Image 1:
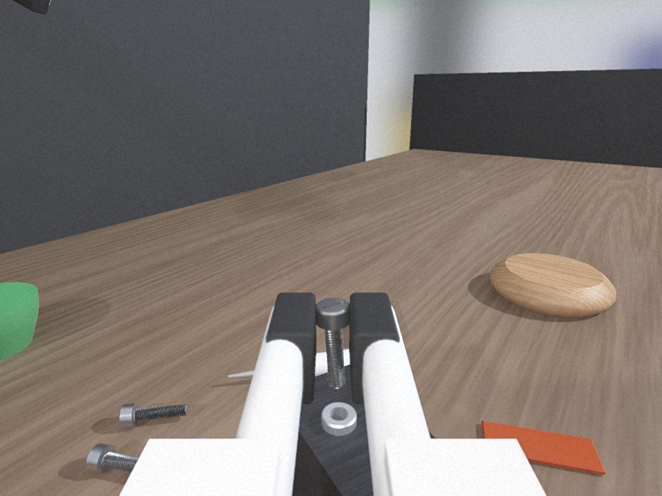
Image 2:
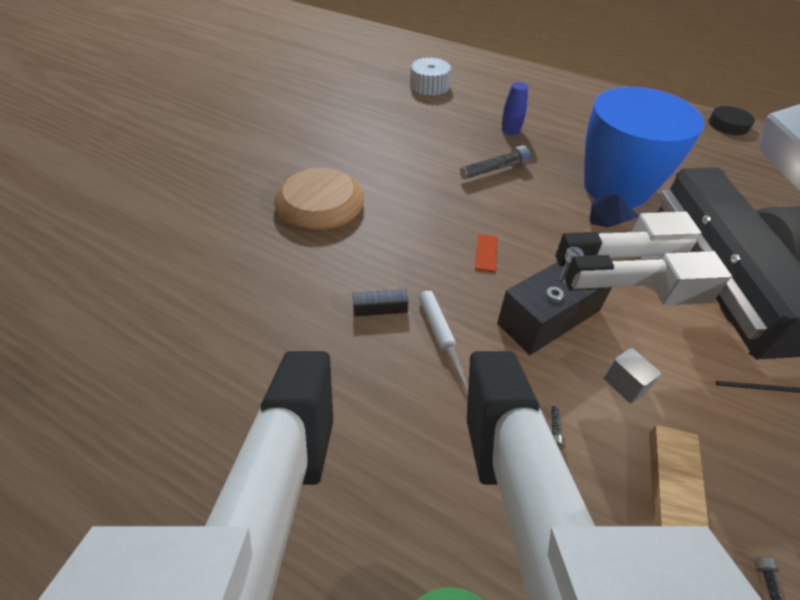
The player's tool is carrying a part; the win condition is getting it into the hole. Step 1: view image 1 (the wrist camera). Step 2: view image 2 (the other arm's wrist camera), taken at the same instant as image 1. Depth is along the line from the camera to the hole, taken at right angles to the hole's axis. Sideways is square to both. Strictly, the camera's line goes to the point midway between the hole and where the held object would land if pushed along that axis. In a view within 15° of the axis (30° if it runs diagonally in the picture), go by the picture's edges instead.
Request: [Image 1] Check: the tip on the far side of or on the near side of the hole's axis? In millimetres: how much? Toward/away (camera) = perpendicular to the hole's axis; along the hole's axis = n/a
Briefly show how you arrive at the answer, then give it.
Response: Image 1: tip at (336, 383), hole at (338, 413)
Image 2: tip at (563, 280), hole at (555, 292)
Let g be the gap along the axis, d the offset away from image 1's camera, and s the offset to the right in image 1
s ≈ -0.7 mm
In image 1 it looks 8.0 mm out along the axis: 0.74 g + 0.67 d = 8.0
In image 2 it looks 8.7 mm out along the axis: 0.71 g - 0.35 d + 0.61 s = 8.7
Solving: g = 12.1 mm, d = -1.5 mm
Final answer: 1.5 mm to the near side
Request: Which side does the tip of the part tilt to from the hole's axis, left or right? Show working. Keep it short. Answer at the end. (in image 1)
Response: Tip at (336, 383)
20 mm back along its center line: (333, 323)
If it were straight, that would be at (336, 323)
The difference has a component of 3.6 px left
At about 3.69 px/mm, that's 3.6 / 3.69 = 1.0 mm
Its tail end leans asin(1.0 / 20) = 3° that way, so its tip points right
Final answer: Right
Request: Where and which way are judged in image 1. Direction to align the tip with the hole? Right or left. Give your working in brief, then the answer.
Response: Tip at (336, 383), hole at (338, 413)
Gap along the axis ≈ 12.2 mm
Pushed straight in, it lands at (336, 417)
Its miss has a component of 2.4 px left
Scale that way ≈ 3.34 px/mm
Offset = 2.4 / 3.34 = 0.7 mm
Final answer: Right
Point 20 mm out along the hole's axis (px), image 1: (339, 357)
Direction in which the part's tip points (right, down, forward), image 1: [0.05, 0.94, 0.35]
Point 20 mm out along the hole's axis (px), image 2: (563, 270)
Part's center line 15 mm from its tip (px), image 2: (570, 264)
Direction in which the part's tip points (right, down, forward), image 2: [-0.03, 0.62, 0.79]
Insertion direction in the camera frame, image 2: [-0.02, 0.65, 0.76]
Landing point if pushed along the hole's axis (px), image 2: (558, 293)
